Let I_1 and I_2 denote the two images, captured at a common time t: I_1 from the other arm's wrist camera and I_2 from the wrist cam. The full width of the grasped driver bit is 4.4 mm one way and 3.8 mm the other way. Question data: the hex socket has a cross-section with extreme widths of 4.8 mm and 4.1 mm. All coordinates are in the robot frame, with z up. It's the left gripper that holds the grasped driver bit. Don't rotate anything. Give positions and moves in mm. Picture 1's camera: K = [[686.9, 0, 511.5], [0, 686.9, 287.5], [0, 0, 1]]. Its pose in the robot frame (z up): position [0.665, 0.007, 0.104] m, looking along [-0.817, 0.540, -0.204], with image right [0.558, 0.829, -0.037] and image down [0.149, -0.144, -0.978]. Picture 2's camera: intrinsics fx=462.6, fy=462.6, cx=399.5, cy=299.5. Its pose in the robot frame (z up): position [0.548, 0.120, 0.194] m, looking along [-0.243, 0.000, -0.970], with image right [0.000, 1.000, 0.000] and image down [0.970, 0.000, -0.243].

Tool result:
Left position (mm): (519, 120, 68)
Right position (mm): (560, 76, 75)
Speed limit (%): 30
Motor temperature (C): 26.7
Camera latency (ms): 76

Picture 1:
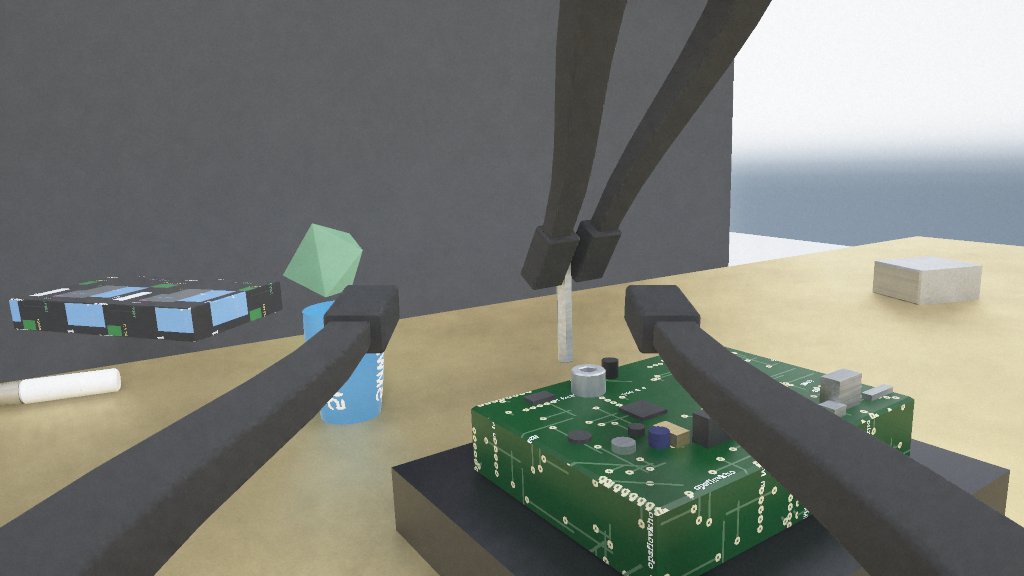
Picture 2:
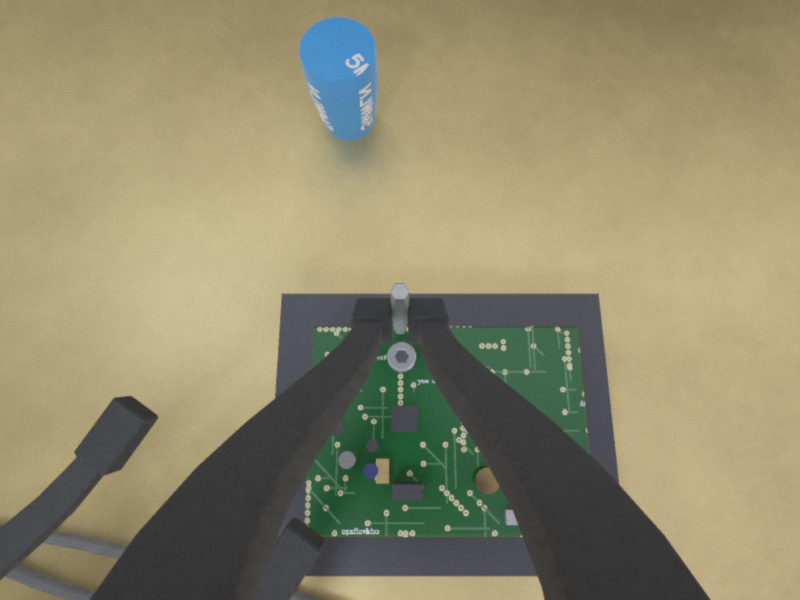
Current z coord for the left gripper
68 mm
